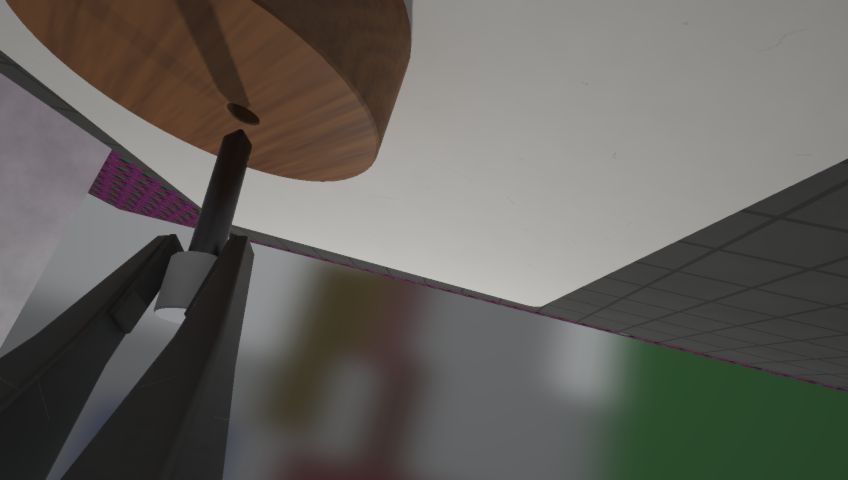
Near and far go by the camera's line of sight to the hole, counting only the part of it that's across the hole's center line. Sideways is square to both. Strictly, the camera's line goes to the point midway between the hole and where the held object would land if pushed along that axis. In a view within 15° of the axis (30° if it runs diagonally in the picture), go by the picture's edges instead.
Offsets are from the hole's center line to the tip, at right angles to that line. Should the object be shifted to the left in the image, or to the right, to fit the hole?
It should be shifted to the left.
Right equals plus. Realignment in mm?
-1.7 mm
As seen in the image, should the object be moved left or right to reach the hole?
Left
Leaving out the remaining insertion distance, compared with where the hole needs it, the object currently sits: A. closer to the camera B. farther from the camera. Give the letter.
B
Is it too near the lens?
No
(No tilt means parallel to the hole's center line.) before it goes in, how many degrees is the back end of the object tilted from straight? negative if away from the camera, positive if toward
+17°
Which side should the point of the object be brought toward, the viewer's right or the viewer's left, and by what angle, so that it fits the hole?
The viewer's right, 6°
